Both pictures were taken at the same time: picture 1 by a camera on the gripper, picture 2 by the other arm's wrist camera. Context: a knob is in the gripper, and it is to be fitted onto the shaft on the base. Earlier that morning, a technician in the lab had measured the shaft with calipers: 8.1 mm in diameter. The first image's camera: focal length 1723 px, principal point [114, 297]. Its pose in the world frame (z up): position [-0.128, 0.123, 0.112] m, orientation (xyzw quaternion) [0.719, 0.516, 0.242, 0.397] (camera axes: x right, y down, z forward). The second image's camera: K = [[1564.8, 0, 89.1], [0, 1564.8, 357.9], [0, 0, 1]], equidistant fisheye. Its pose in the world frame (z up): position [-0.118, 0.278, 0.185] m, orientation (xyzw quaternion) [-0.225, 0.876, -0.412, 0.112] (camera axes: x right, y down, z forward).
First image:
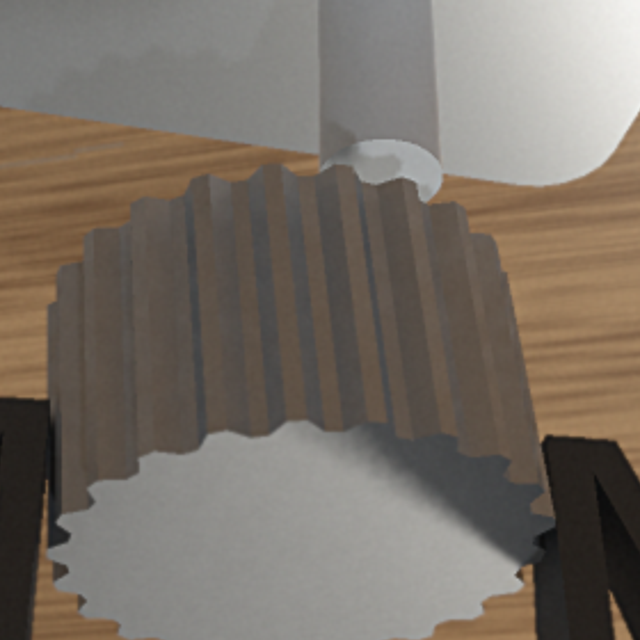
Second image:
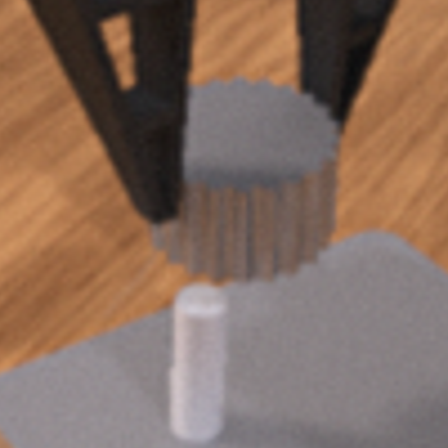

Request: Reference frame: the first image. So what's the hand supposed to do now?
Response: Tilt the knob's back end 5° left, pivoting on its leading end. Move the knob 7 mm right and 1 mm farther from the camera. Then guide it straight on.
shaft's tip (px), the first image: [380, 178]
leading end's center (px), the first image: [275, 312]
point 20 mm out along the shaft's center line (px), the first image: [389, 440]
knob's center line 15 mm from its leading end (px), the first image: [296, 525]
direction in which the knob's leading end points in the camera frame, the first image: [-0.02, -0.81, 0.59]
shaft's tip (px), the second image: [202, 300]
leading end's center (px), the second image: [240, 222]
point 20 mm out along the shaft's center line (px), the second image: [206, 191]
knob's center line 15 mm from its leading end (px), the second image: [241, 142]
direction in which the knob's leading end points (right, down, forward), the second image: [0.06, 0.72, 0.69]
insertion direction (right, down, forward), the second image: [0.01, 0.77, 0.64]
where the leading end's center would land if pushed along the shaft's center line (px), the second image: [237, 284]
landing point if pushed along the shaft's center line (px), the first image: [277, 167]
